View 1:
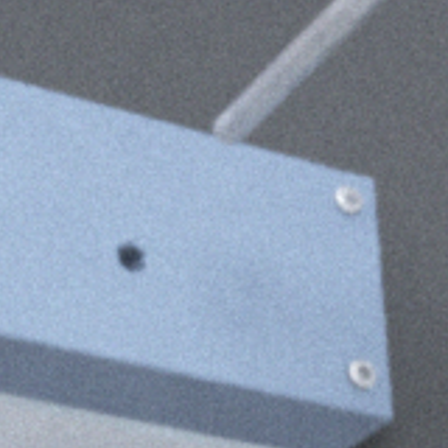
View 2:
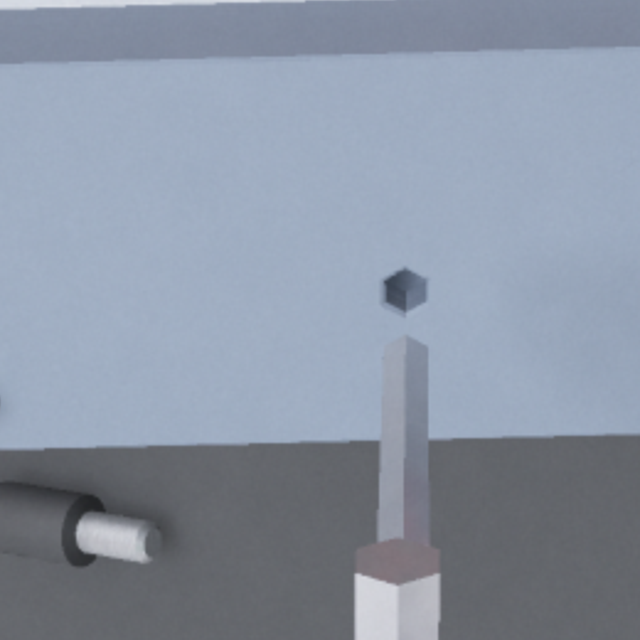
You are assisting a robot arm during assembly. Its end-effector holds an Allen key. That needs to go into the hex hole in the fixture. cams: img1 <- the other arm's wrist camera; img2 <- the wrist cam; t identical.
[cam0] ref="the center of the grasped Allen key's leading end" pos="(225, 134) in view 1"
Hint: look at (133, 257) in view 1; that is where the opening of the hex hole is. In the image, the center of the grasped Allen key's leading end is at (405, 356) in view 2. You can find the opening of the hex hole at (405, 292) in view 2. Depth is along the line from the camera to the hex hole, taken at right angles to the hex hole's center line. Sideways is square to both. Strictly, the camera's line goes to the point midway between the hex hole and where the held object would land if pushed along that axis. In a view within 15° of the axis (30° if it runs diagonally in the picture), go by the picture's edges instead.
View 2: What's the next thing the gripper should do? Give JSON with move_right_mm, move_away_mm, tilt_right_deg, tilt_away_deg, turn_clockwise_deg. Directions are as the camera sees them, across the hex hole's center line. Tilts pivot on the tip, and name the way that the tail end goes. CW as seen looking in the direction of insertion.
{"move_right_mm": 0.0, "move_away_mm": 5.7, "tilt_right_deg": 0, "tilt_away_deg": 2, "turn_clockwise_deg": -2}
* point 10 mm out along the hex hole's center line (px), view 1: (170, 224)
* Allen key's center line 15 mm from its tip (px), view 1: (288, 71)
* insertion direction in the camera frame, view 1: [-0.48, 0.34, 0.81]
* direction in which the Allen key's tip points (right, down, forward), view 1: [-0.48, 0.37, 0.80]
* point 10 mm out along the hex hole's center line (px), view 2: (405, 340)
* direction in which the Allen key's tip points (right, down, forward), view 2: [0.01, -0.48, 0.88]
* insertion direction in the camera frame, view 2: [0.00, -0.51, 0.86]
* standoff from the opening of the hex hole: 24.4 mm
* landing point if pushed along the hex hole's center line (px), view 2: (405, 236)
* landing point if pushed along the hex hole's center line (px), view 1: (133, 220)
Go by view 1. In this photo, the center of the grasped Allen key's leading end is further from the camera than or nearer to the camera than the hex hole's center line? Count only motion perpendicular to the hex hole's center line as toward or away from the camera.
further
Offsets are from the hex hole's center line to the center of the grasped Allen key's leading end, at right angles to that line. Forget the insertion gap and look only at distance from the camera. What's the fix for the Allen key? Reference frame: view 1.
Move it toward the camera.
